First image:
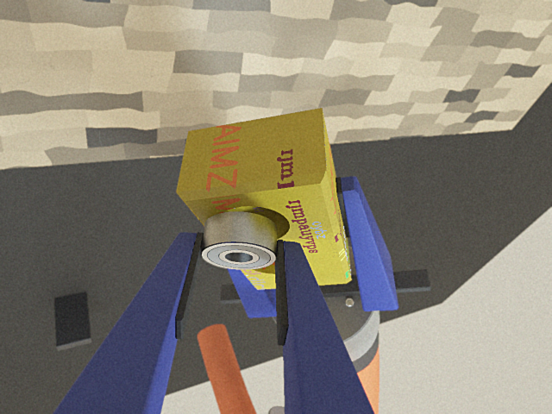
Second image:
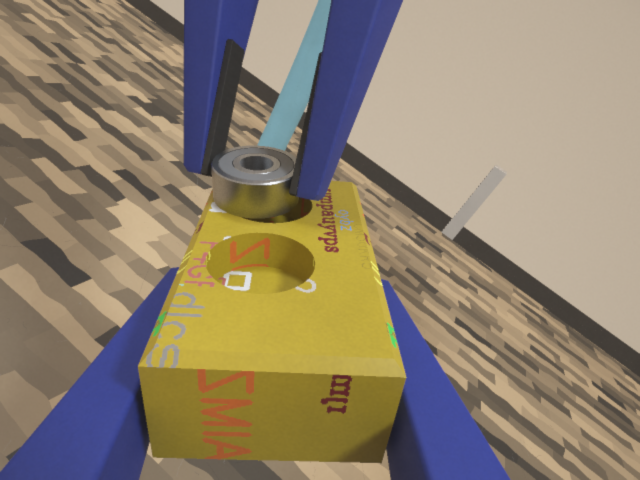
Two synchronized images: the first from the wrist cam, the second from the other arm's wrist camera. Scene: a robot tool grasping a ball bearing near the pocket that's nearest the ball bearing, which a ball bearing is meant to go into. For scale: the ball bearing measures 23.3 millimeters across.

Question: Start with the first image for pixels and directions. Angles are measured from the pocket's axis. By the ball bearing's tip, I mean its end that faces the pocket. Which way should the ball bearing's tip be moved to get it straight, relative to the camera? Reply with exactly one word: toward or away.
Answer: away

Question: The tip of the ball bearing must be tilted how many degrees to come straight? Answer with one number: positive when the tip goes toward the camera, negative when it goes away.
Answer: -4°
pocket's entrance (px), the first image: (253, 226)
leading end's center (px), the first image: (241, 228)
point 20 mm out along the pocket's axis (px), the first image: (249, 285)
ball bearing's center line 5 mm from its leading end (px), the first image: (240, 242)
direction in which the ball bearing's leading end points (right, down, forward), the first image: [0.02, -0.88, 0.48]
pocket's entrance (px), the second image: (269, 202)
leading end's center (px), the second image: (256, 195)
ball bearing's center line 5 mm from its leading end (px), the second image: (256, 179)
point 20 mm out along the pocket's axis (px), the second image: (272, 130)
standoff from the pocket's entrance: 1 mm
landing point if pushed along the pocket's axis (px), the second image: (256, 199)
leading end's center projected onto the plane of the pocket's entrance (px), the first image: (241, 225)
